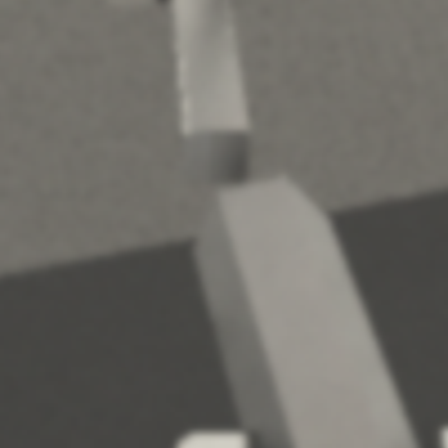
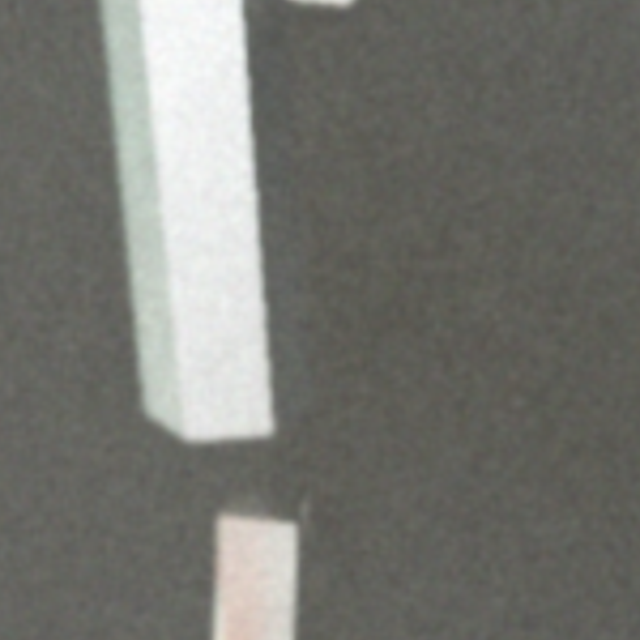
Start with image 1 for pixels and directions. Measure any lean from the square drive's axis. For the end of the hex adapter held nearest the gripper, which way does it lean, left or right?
right
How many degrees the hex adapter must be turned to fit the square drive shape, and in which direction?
19.3° counterclockwise
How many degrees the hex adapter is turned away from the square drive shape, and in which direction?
19.3° clockwise
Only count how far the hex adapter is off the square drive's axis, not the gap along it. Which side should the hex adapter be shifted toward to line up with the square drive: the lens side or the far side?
the lens side
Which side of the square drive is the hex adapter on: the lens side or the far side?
the far side
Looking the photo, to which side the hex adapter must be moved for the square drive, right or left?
Left
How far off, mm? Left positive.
-3.2 mm
